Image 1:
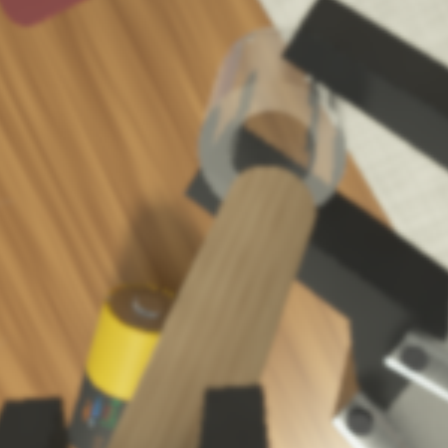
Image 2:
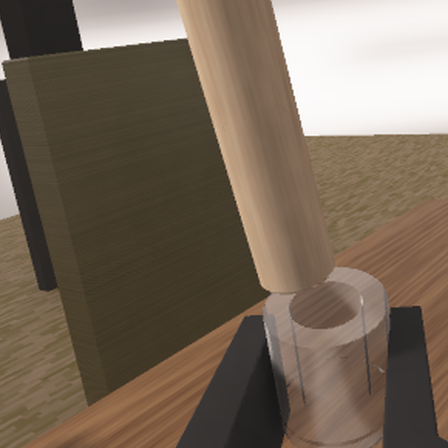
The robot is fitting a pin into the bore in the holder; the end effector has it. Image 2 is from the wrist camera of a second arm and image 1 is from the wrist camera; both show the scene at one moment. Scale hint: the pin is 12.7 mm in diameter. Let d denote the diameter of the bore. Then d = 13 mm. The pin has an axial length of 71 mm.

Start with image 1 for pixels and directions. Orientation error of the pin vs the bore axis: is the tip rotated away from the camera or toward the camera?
Toward
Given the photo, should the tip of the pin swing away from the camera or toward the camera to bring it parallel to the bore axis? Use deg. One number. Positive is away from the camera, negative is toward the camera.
4.7
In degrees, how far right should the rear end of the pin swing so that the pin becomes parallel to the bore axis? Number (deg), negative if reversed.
7.2
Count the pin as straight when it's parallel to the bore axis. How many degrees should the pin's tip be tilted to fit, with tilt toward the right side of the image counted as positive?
-7.2°
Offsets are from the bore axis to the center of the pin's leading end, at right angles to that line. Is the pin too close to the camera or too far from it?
Too far
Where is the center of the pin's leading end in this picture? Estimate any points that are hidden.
(272, 203)
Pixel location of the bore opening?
(272, 151)
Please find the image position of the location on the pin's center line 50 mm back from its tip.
(178, 436)
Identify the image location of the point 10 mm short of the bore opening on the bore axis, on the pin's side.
(267, 180)
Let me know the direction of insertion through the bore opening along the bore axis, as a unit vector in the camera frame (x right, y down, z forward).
[0.08, -0.34, 0.94]
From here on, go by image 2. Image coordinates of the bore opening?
(326, 304)
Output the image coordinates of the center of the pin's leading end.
(299, 275)
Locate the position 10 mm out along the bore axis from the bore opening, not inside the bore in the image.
(320, 256)
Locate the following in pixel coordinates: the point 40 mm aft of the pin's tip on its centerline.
(234, 38)
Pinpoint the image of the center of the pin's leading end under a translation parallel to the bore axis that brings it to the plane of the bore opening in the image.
(304, 315)
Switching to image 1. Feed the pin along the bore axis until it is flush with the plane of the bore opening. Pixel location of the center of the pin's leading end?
(275, 178)
